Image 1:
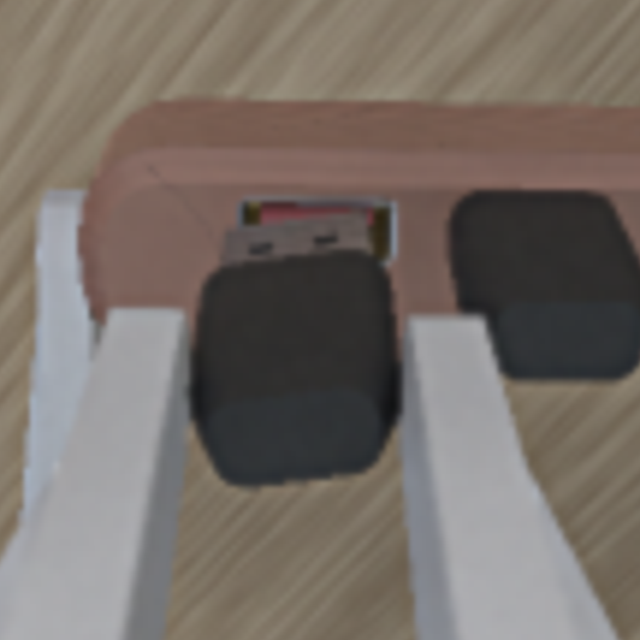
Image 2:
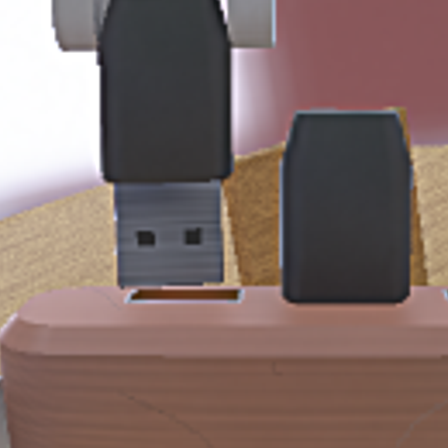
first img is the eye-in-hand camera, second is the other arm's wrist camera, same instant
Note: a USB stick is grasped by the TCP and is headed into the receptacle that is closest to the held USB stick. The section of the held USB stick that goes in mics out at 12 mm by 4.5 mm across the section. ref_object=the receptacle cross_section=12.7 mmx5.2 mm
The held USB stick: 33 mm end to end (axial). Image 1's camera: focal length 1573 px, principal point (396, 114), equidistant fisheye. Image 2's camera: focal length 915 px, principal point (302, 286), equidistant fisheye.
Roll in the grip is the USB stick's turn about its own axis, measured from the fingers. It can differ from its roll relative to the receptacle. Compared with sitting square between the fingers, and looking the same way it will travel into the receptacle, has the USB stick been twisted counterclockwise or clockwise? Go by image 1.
counterclockwise

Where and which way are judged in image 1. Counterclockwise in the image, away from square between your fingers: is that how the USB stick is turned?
Yes

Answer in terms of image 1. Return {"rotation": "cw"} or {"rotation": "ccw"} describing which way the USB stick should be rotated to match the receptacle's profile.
{"rotation": "cw"}

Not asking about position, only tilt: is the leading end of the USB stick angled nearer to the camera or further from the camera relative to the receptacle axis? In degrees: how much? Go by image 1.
0 degrees

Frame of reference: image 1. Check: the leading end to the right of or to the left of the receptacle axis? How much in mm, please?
left, 1.5 mm

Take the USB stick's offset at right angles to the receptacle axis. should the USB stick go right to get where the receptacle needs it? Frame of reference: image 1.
yes

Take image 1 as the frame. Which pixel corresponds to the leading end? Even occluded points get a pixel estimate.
(298, 243)

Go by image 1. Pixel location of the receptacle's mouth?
(317, 231)

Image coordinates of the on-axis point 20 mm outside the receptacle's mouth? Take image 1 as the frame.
(317, 334)

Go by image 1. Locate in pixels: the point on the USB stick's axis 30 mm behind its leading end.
(294, 417)

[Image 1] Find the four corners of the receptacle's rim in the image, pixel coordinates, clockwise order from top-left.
(242, 201), (392, 204), (390, 260), (242, 258)

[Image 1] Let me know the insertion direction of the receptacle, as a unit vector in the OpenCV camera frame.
[-0.05, -0.31, 0.95]

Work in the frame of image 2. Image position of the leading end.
(170, 281)

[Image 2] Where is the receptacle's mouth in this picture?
(185, 296)

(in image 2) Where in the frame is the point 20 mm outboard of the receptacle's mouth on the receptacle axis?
(180, 122)

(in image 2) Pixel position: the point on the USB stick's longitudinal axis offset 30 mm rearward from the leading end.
(164, 16)

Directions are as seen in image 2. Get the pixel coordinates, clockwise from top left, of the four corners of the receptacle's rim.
(135, 290), (241, 290), (238, 302), (127, 302)

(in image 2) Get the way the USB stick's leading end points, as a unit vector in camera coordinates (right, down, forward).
[0.00, 0.96, 0.27]

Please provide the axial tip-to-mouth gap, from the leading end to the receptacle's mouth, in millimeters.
1.8 mm

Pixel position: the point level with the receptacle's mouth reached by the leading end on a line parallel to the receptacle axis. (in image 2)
(171, 297)

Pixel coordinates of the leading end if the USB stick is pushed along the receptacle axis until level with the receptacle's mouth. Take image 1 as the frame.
(298, 234)

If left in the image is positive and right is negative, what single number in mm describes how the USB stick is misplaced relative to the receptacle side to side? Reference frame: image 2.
+1.6 mm

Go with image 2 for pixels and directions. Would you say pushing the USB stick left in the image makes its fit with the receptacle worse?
Yes
